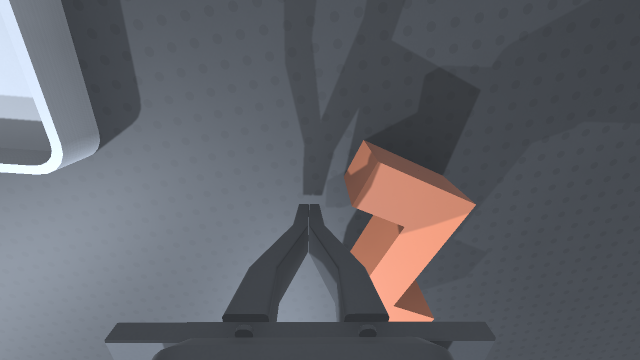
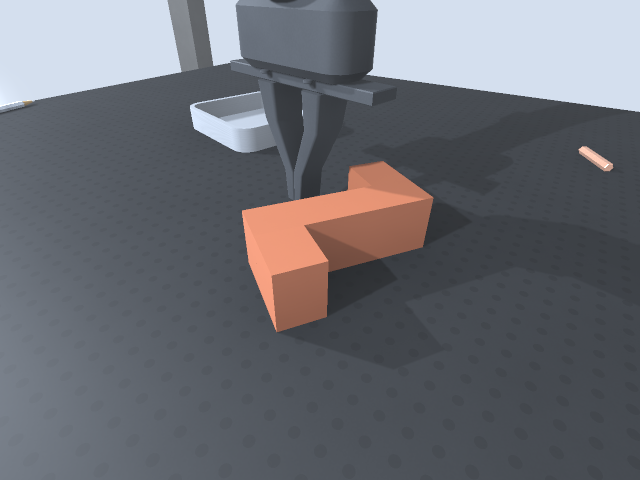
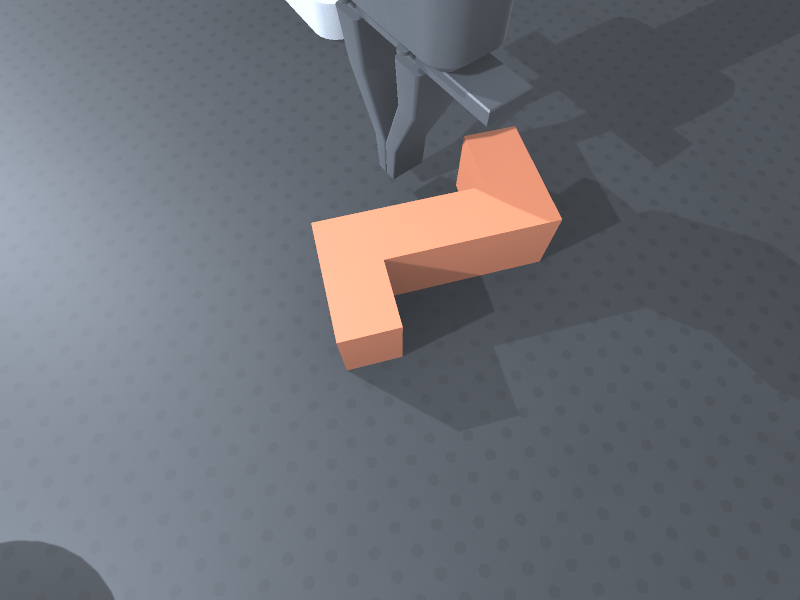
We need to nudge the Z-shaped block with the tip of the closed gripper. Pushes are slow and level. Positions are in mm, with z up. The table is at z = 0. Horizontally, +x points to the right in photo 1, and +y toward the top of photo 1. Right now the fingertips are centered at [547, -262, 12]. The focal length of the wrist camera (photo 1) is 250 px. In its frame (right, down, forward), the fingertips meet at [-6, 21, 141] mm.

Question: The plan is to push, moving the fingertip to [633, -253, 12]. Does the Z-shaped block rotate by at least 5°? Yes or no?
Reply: Yes

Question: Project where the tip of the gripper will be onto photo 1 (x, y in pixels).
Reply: [462, 201]

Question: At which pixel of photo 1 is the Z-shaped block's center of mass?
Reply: [389, 249]

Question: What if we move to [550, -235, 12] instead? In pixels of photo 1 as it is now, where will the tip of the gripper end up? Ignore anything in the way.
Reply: [312, 172]

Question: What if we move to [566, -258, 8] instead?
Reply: [342, 207]
